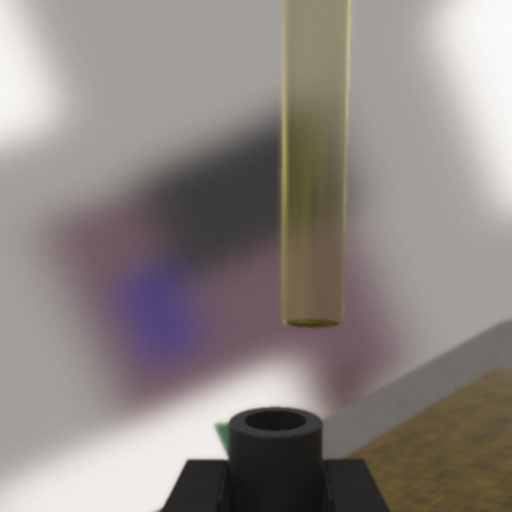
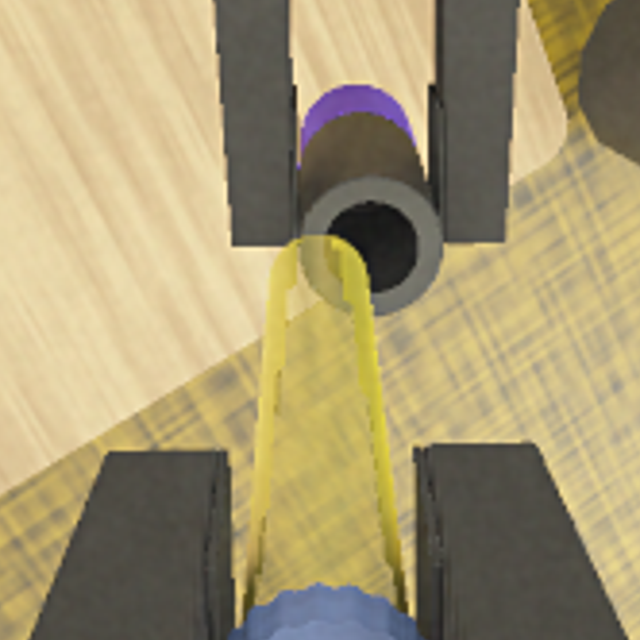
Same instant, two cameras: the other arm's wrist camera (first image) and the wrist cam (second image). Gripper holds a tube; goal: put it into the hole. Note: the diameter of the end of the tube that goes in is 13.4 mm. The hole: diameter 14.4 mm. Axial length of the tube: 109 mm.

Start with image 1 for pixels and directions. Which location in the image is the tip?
(312, 323)
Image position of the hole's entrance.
(275, 420)
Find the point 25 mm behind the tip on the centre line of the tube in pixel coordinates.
(313, 205)
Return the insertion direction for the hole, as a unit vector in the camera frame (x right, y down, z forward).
[0.00, 0.98, 0.21]
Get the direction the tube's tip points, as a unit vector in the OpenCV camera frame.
[0.00, 0.98, 0.21]
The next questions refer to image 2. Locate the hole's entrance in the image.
(371, 247)
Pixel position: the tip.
(318, 280)
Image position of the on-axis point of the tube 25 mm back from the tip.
(319, 340)
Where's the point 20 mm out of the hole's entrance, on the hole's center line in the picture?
(376, 287)
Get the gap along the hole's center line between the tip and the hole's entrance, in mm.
23.0 mm
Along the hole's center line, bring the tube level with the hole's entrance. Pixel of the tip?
(317, 235)
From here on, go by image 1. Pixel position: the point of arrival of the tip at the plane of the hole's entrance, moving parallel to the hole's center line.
(310, 423)
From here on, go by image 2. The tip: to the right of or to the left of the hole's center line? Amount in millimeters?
left, 7.9 mm
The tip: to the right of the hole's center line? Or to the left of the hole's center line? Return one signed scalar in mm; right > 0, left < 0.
-7.9
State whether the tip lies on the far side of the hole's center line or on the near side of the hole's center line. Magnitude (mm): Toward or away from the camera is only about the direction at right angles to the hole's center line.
near side, 2.6 mm
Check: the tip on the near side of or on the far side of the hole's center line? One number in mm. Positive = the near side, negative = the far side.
2.6
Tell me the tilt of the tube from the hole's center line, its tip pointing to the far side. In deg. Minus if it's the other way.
0
